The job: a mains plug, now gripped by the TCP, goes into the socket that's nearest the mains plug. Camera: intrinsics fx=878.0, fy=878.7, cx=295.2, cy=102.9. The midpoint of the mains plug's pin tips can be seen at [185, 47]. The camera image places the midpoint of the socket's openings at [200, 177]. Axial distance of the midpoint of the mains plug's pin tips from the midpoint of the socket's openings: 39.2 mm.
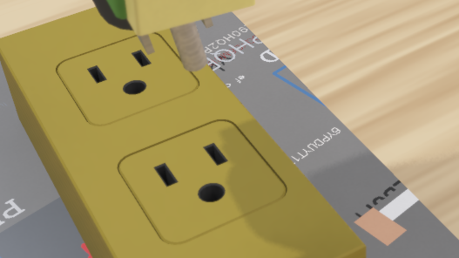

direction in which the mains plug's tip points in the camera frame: [0.16, 0.67, 0.72]
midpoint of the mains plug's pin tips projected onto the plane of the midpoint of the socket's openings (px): [207, 189]
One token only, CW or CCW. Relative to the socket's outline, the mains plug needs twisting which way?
CCW
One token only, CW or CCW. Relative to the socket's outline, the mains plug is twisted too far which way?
CW
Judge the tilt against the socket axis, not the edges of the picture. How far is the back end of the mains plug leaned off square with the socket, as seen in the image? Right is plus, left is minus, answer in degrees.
-7.8°
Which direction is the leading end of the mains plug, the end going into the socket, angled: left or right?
right
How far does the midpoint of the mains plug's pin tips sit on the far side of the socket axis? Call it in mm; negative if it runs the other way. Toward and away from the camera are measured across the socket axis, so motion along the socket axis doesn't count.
-4.5
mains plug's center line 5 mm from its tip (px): [178, 28]
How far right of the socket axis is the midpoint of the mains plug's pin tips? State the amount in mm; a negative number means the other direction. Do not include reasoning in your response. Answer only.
1.2
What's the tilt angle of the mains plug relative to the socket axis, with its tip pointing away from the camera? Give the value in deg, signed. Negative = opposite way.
6.8
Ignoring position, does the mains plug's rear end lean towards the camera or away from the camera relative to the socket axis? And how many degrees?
towards, 6.8°
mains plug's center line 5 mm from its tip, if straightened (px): [181, 25]
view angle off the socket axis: 47.0°
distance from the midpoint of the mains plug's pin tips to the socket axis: 4.7 mm
